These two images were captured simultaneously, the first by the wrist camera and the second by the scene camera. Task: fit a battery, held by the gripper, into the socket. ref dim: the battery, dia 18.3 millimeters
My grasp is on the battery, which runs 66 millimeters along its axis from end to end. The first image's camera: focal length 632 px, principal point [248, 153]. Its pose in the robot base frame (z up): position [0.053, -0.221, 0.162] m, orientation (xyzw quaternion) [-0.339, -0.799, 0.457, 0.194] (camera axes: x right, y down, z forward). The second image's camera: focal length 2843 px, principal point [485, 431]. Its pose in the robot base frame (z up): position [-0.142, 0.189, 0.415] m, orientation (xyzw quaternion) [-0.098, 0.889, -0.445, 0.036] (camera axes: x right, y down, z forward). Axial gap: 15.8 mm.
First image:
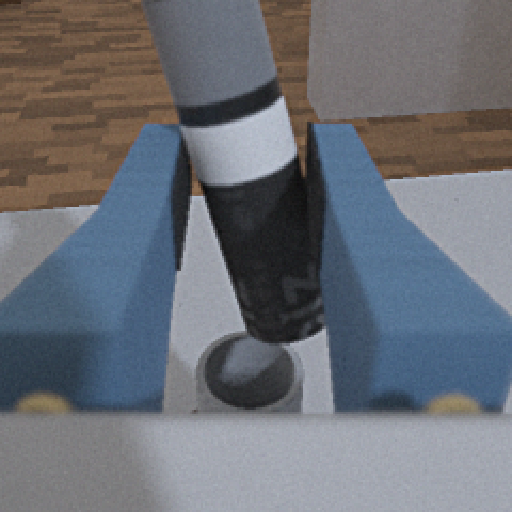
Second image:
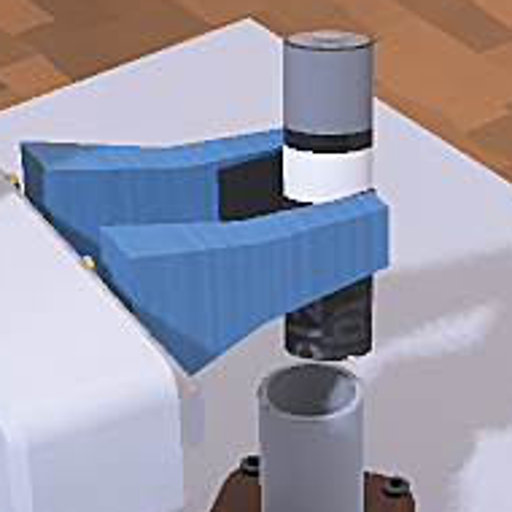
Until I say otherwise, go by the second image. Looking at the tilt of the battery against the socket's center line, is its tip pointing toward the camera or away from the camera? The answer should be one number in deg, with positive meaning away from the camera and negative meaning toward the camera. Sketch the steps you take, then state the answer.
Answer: If it were straight, the battery would be seen about 55° from end-on
It's seen about 72° from end-on
Its back end leans 72 - 55 = 17° away from the camera, so its tip points toward the camera
Final answer: -17

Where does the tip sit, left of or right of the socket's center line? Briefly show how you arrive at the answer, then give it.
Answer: Tip at [328, 348], socket at [310, 390]
Gap along the axis ≈ 15.8 mm
Pushed straight in, it lands at [329, 409]
Its miss has a component of 17.8 px right
Scale that way ≈ 4.72 px/mm
Offset = 17.8 / 4.72 = 3.8 mm
Final answer: right

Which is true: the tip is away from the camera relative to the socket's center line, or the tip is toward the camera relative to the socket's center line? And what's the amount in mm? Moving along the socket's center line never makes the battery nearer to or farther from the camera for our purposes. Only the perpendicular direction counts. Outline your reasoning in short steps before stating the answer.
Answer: The second image: tip at [328, 348], socket at [310, 390]
The first image: tip at [290, 314], socket at [249, 370]
Let g be the gap along the axis, d the offset away from the second image's camera, and s the offset to the right in the second image
s ≈ 3.8 mm
In the second image it looks 8.6 mm out along the axis: 0.81 g + 0.59 d = 8.6
In the first image it looks 8.0 mm across the axis (right is positive): -0.88 d + 0.48 s = 8.0
Solving: g = 15.7 mm, d = -7.0 mm
Final answer: 7.0 mm toward
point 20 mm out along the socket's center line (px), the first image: [249, 298]
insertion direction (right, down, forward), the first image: [0.00, 0.86, 0.51]
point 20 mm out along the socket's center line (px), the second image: [309, 312]
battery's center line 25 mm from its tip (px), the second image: [328, 232]
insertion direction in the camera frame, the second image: [-0.02, 0.80, 0.60]
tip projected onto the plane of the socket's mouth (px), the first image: [288, 370]

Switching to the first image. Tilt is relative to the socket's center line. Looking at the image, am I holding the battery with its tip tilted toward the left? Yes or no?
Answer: No
